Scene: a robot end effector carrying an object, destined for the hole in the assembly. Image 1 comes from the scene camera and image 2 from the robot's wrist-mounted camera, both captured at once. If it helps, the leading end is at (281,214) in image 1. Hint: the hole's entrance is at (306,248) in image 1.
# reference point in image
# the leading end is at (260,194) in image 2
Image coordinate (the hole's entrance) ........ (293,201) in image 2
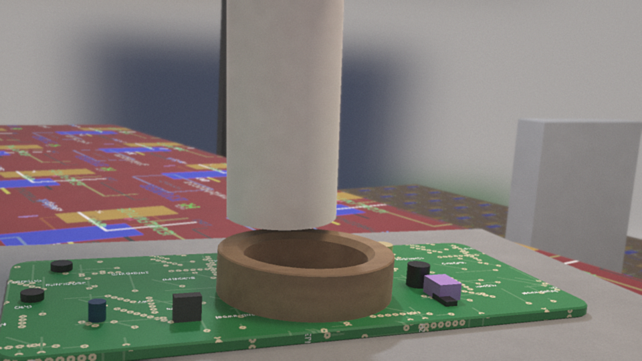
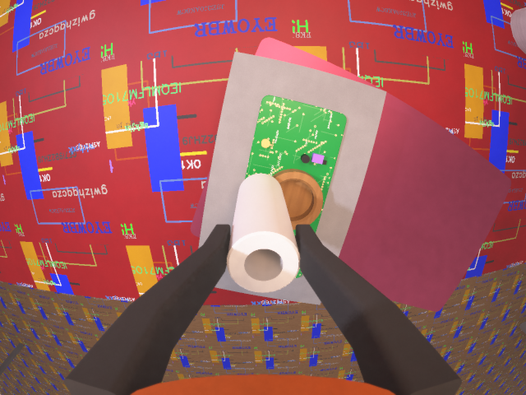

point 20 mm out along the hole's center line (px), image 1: (310,183)
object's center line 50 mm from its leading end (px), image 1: (284,66)
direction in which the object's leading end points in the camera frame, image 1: [-0.03, 0.98, 0.22]
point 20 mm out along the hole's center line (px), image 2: (295,209)
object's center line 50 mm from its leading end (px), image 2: (261,219)
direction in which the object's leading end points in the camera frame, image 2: [-0.02, -0.34, 0.94]
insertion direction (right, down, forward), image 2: [0.00, -0.29, 0.96]
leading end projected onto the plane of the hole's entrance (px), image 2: (260,193)
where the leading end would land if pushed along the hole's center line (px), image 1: (281,225)
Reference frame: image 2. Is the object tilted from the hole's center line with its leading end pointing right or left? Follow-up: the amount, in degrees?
left, 1°
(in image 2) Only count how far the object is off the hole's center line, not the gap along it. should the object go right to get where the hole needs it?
yes
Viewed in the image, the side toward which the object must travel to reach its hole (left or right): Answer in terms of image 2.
Right
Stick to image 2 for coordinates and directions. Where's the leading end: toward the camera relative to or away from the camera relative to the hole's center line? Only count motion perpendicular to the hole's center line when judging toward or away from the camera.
toward
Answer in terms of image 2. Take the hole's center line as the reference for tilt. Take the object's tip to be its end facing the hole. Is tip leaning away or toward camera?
toward
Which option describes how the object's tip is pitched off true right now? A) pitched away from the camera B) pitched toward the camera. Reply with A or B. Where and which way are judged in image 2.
B
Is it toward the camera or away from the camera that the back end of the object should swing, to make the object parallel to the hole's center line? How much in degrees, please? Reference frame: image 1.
away, 3°
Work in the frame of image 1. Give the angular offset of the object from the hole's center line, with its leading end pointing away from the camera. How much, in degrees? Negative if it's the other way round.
3
